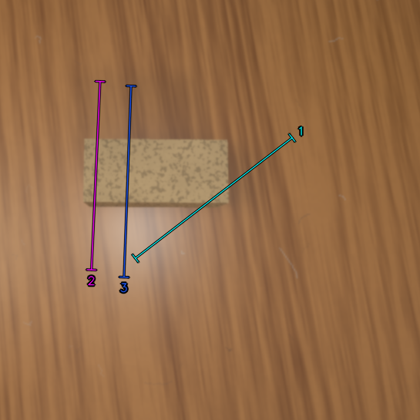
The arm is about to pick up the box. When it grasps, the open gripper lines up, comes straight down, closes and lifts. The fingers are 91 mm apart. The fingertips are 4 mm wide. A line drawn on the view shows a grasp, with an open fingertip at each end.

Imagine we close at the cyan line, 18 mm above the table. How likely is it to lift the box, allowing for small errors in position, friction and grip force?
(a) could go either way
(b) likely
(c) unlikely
c
